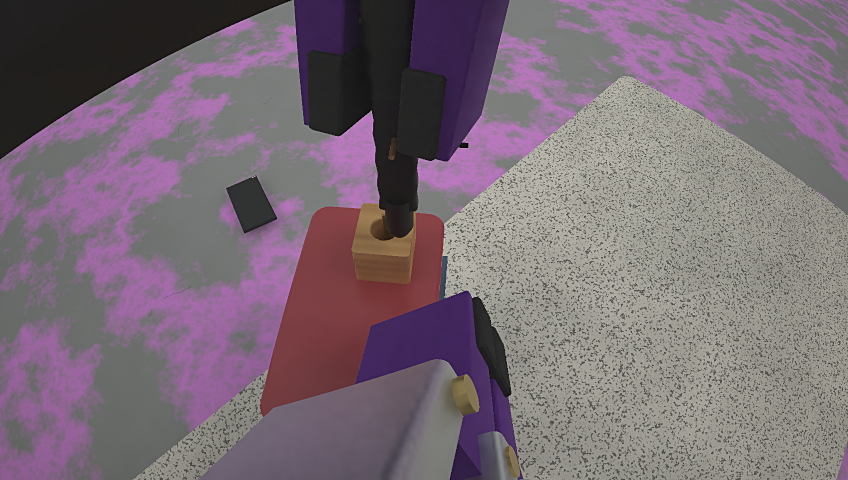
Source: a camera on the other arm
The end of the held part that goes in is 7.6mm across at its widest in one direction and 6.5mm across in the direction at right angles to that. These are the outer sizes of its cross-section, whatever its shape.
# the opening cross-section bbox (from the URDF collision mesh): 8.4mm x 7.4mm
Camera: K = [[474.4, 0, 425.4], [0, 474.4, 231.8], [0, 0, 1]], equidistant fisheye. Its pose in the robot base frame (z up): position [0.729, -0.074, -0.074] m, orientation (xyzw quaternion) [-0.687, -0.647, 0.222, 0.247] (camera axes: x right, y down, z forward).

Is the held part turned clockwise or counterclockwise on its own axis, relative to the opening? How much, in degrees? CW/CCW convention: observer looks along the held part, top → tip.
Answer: Counterclockwise, 1.4°
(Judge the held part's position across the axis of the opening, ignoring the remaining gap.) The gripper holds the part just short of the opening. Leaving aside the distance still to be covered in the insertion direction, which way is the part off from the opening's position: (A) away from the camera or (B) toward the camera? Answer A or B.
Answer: B
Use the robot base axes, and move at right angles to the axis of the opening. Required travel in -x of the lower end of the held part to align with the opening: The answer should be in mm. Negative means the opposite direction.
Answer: 6.5
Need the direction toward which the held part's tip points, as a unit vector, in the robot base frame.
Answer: [0.00, 0.00, -1.00]
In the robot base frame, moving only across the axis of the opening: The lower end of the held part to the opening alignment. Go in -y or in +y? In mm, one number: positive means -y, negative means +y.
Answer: 4.0
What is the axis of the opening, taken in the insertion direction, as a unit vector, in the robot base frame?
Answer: [0.00, 0.00, -1.00]
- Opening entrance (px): [384, 228]
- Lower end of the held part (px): [399, 231]
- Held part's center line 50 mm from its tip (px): [393, 43]
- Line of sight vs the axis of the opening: 39.4°
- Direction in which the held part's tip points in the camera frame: [-0.02, 0.63, 0.78]
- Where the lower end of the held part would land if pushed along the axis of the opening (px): [400, 247]
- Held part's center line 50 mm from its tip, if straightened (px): [393, 43]
